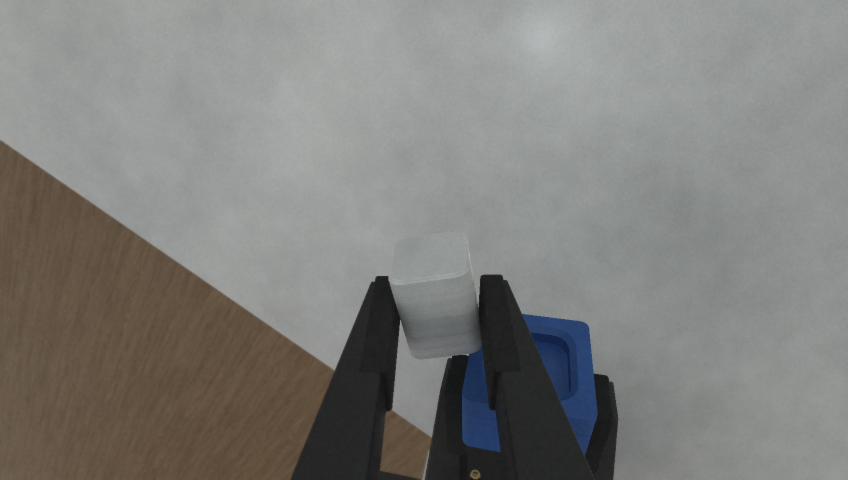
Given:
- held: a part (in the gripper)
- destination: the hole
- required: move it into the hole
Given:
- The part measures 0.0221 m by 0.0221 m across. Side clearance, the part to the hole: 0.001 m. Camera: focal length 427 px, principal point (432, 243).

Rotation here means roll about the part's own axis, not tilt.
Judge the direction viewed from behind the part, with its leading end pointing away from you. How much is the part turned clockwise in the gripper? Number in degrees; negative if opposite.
0
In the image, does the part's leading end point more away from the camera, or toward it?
Away
